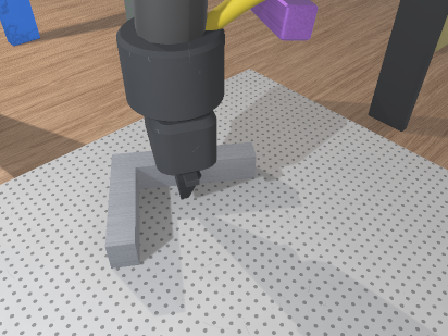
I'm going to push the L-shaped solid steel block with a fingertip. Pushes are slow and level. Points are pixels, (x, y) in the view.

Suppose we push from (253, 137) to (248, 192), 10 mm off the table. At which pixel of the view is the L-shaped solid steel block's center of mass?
(163, 183)

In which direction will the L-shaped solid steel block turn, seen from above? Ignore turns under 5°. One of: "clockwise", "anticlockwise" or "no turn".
clockwise
